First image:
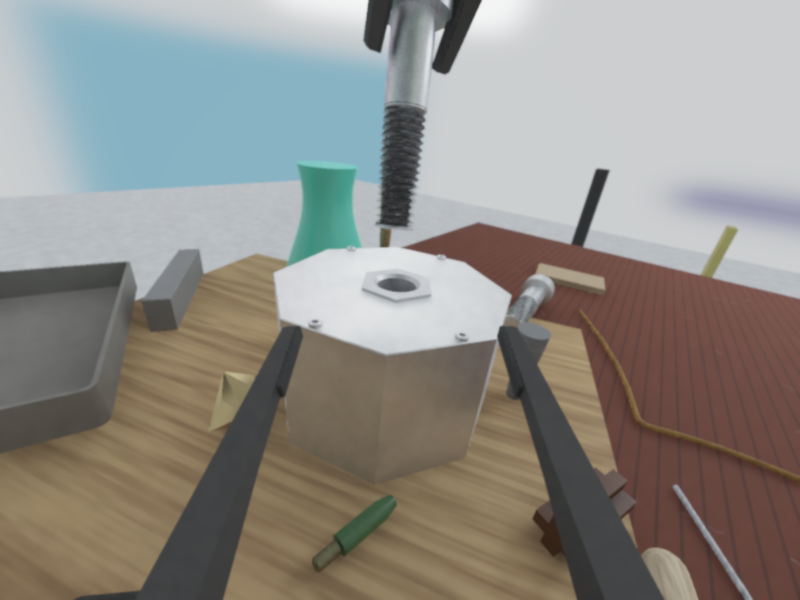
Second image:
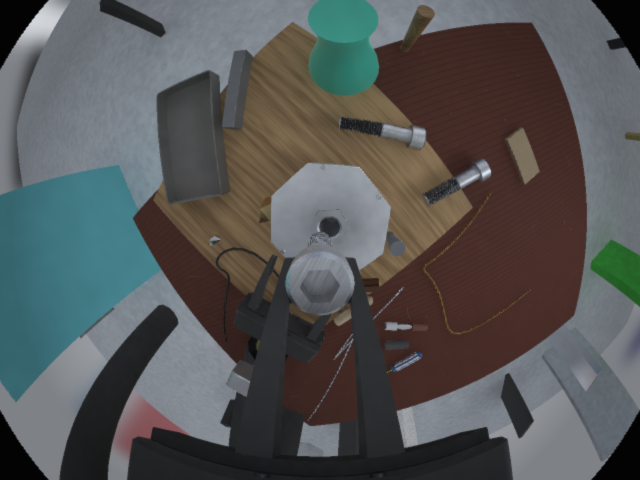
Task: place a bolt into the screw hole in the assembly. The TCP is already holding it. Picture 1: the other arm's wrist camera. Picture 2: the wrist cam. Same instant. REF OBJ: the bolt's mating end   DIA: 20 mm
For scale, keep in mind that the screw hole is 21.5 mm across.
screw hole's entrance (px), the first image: (397, 282)
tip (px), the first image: (394, 228)
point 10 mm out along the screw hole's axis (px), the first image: (398, 265)
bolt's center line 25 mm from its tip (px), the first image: (399, 174)
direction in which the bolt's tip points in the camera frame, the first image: [-0.10, 0.96, 0.26]
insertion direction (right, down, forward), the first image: [-0.09, 0.89, 0.45]
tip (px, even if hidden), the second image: (319, 242)
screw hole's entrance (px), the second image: (329, 228)
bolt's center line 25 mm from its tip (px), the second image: (319, 248)
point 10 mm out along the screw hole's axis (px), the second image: (328, 230)
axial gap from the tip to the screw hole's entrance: 31 mm
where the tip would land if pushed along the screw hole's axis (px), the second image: (322, 231)
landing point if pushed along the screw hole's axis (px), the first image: (389, 286)
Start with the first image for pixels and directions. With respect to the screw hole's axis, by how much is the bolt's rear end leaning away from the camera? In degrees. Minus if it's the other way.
12
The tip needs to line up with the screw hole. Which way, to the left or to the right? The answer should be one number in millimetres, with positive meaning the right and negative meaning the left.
4
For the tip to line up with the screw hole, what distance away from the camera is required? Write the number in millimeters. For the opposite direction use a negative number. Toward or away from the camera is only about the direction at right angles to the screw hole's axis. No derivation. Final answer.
7
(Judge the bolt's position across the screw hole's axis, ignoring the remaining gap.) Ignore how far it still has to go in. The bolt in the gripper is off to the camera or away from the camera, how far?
To the camera, 7 mm.
